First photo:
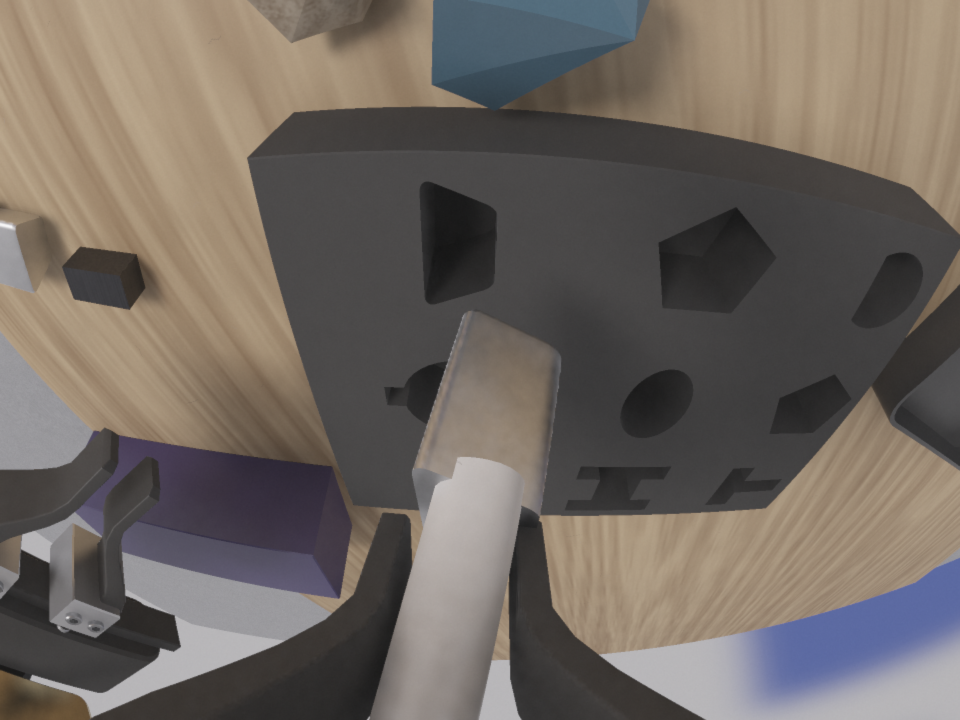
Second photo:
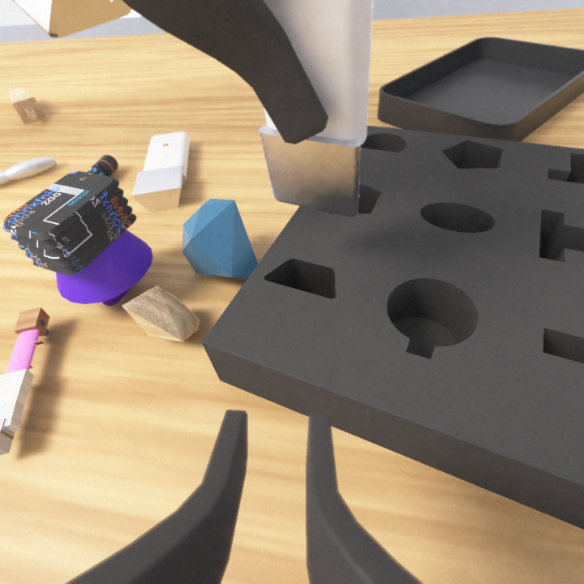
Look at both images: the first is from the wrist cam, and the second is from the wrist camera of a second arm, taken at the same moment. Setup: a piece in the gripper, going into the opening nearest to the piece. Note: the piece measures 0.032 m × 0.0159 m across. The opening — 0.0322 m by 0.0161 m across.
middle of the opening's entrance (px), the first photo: [458, 248]
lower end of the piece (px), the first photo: [510, 380]
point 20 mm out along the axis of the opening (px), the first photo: [452, 308]
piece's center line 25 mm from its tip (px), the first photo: [481, 511]
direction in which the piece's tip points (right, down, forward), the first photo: [0.20, -0.73, 0.66]
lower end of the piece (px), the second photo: [321, 194]
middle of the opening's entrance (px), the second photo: [304, 275]
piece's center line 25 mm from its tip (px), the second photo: [316, 133]
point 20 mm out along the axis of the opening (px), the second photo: [301, 239]
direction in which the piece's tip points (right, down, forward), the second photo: [0.13, 0.53, 0.84]
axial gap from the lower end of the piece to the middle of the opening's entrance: 33 mm
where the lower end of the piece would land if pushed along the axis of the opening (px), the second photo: [323, 261]
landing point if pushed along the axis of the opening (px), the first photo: [508, 266]
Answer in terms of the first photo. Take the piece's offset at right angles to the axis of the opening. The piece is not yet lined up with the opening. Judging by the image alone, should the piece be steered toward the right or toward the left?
Toward the left
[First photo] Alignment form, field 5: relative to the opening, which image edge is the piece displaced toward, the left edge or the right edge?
Right edge
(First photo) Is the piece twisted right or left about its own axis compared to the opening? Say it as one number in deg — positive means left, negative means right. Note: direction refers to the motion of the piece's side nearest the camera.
+1
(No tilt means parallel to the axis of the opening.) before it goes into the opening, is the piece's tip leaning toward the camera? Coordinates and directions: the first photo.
yes
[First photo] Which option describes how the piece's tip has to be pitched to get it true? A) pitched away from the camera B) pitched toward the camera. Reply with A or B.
A
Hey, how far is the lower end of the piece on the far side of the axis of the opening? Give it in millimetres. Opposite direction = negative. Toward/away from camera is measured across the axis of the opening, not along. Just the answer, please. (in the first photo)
+4
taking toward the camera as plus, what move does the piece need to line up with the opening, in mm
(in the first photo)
+4 mm
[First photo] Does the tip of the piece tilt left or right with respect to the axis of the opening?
right
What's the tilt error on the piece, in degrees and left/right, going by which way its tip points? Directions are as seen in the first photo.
10° right
